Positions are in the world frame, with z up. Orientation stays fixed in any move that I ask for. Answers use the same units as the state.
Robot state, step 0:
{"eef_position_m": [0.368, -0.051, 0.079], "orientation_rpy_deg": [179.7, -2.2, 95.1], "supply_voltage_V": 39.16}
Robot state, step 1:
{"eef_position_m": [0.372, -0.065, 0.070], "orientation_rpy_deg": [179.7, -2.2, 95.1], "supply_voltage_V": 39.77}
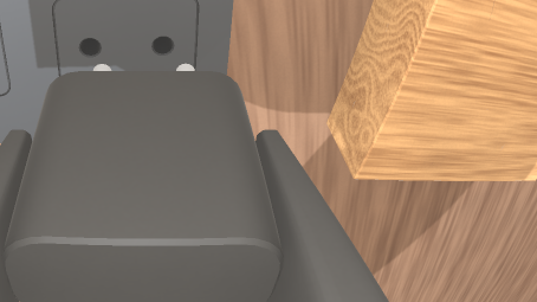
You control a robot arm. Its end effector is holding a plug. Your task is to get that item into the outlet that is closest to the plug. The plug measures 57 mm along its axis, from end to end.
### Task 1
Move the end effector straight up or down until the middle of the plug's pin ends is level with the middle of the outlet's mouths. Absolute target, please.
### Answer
[0.372, -0.065, 0.054]
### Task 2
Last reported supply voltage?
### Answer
39.77 V
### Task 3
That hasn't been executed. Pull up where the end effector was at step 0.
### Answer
[0.368, -0.051, 0.079]
